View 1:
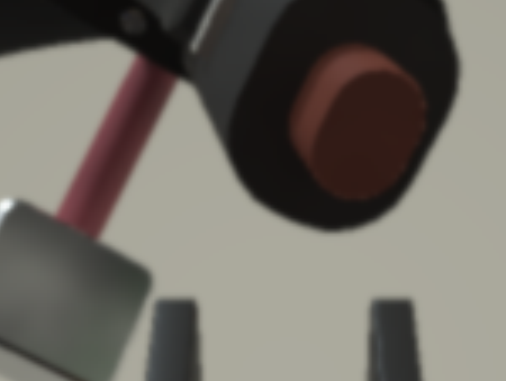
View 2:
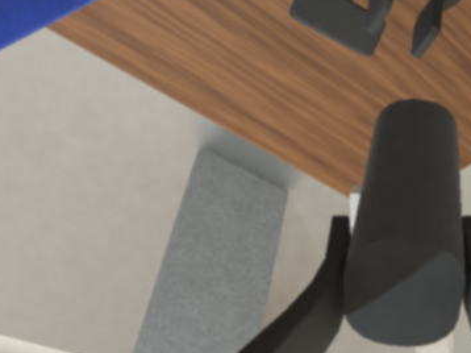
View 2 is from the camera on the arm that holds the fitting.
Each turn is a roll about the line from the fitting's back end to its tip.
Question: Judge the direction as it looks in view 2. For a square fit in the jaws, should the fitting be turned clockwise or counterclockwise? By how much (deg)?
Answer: counterclockwise, 4°
